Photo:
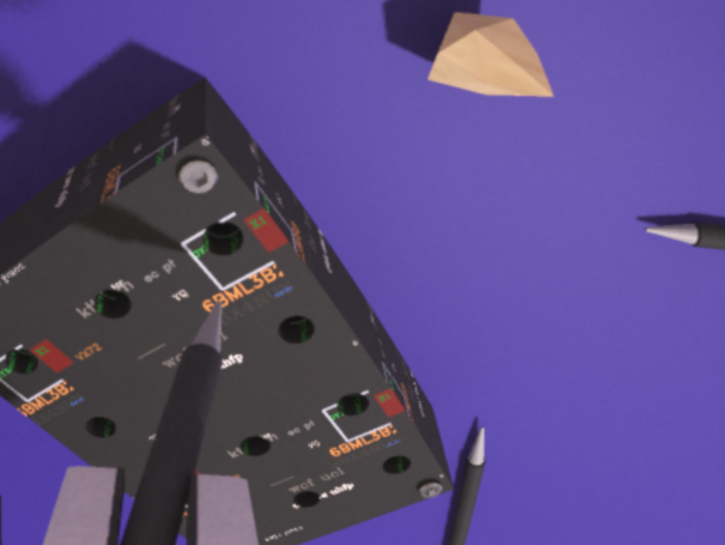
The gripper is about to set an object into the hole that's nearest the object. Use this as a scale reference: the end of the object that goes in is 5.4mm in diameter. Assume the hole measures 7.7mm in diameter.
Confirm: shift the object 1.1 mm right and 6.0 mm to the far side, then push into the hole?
No. That move goes the wrong way. Swing the object's tail end 10° right and 4° to the far side, pivoting on its tip. Shift the object 1.1 mm right and 6.0 mm to the near side. Then slide it straight in.
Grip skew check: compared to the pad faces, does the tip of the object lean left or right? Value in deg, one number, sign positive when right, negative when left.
+10
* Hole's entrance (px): (223, 238)
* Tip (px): (218, 303)
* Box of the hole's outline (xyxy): [202, 221, 243, 255]
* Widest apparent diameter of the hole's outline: 41 px
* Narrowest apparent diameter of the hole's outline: 34 px
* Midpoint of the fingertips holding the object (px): (156, 481)
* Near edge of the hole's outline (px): (222, 221)
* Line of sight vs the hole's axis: 33°
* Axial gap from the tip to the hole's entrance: 12.2 mm
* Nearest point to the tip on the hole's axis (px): (224, 276)
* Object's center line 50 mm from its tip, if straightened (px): (220, 542)
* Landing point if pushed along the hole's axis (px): (218, 264)
